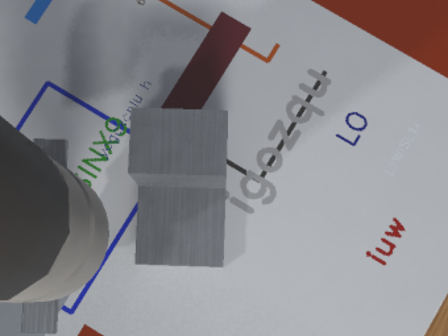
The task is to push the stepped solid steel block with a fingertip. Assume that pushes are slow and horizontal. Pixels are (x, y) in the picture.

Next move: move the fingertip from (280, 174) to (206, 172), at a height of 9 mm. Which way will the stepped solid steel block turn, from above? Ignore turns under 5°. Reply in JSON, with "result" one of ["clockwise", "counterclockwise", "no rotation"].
{"result": "no rotation"}
